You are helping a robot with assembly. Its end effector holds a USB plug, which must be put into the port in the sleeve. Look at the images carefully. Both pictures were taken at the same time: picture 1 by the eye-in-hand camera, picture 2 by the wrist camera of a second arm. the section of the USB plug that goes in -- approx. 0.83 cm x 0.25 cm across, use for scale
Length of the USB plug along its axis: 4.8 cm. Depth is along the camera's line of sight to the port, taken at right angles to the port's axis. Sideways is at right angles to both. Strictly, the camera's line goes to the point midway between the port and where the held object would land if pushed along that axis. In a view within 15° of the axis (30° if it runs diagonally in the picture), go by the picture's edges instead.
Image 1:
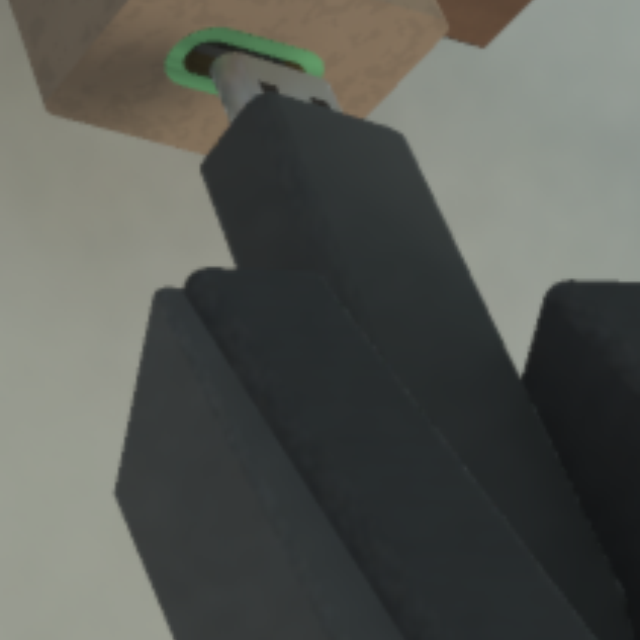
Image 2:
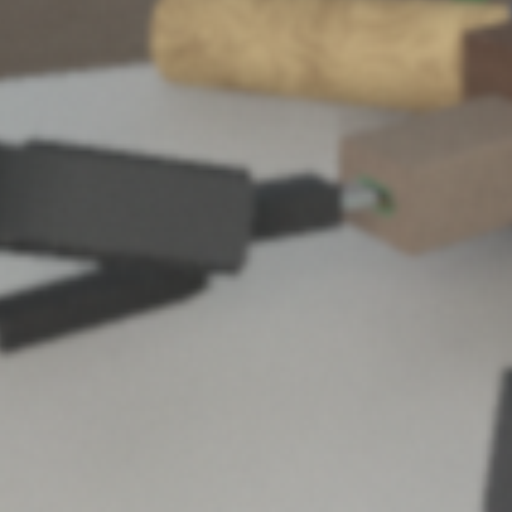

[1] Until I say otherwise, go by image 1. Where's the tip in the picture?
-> (269, 77)
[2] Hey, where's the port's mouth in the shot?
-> (244, 67)
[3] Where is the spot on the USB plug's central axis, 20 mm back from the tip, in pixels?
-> (363, 299)
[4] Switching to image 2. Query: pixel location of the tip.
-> (365, 192)
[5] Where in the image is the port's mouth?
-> (375, 196)
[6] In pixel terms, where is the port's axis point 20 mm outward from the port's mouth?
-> (272, 227)
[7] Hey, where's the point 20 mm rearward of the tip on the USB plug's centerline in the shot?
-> (256, 212)
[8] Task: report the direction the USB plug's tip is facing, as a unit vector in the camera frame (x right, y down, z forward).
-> [0.92, -0.17, 0.35]
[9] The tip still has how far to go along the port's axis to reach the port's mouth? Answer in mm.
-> 2.0 mm
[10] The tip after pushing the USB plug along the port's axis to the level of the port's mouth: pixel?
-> (375, 189)
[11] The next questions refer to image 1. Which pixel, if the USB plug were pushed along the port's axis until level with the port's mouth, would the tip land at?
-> (259, 55)
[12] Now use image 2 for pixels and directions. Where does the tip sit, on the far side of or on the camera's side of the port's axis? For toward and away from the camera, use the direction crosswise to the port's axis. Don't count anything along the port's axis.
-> camera's side
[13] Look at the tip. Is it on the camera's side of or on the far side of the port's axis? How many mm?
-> camera's side, 0.8 mm
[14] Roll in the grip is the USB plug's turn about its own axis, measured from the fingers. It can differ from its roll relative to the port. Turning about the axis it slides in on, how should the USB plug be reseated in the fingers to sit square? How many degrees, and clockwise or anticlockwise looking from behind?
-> 17 degrees anticlockwise
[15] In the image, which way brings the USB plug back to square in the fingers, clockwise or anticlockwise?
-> anticlockwise
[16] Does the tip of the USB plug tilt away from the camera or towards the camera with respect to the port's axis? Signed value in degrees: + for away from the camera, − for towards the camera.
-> -3
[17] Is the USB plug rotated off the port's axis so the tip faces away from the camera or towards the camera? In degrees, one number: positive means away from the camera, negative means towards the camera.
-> -3
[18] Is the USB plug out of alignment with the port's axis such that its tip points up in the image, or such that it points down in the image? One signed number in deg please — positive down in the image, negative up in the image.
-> 6
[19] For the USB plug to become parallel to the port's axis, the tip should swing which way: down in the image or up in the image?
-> up
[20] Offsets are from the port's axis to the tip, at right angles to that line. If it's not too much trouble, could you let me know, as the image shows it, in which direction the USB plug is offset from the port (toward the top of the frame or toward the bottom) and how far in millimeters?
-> Toward the top of the frame, 1.0 mm
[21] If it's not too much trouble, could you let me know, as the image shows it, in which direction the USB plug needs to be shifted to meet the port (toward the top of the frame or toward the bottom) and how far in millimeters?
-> Toward the bottom of the frame, 1.0 mm
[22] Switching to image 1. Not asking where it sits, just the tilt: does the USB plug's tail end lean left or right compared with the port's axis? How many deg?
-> 0 degrees
